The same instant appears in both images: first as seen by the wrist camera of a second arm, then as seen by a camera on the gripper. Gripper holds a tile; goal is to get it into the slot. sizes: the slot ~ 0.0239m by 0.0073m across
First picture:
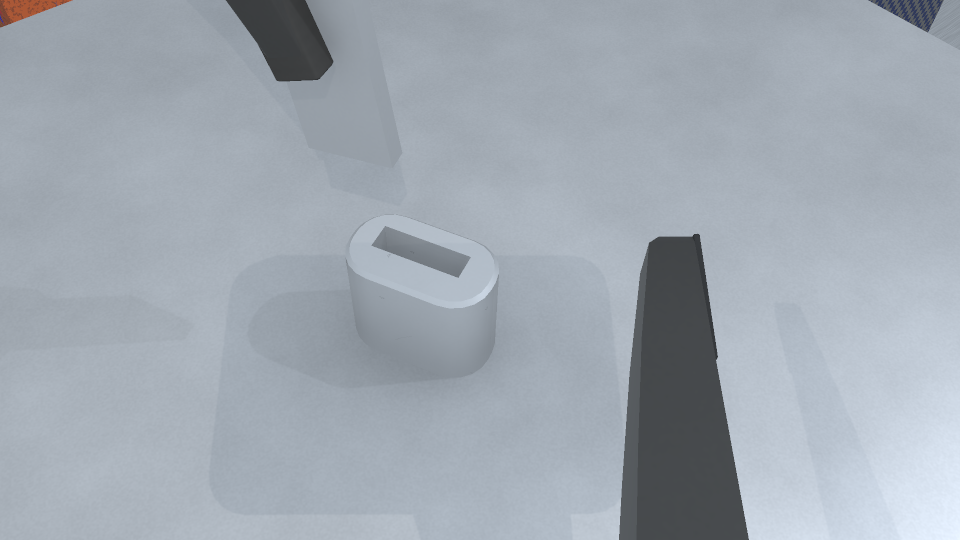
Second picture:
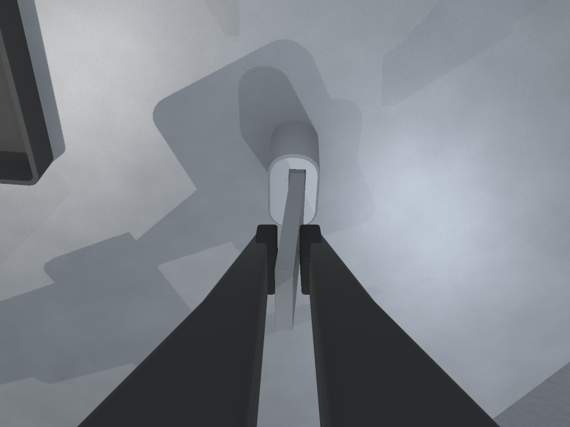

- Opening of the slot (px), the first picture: x=420, y=251
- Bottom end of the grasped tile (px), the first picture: x=355, y=151
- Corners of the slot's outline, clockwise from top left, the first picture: x=385, y=225, x=471, y=257, x=458, y=277, x=371, y=245
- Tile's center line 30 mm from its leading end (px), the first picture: x=324, y=43
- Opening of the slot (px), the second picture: x=296, y=192
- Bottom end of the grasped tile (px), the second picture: x=297, y=198
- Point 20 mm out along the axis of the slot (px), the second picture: x=296, y=220
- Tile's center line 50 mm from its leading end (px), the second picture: x=286, y=282
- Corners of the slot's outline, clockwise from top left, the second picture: x=288, y=168, x=306, y=169, x=303, y=214, x=287, y=214
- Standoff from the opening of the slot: 27 mm
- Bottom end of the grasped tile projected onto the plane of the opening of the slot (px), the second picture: x=297, y=161
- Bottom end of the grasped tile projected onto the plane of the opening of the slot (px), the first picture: x=364, y=230
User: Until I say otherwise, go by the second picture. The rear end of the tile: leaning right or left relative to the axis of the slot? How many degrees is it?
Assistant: Left, 3 degrees
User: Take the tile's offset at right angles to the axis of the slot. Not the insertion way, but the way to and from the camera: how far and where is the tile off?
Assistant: 16 mm too close to the camera
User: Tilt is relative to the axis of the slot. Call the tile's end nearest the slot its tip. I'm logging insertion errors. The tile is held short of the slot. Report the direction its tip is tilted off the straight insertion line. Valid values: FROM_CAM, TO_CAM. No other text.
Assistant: FROM_CAM
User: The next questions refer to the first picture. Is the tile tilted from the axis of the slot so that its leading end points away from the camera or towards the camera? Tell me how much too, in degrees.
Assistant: 0 degrees
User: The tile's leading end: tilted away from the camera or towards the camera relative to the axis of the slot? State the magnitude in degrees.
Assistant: 0 degrees
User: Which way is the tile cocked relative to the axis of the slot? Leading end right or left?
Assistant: Right
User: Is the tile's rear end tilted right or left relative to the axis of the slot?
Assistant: Left
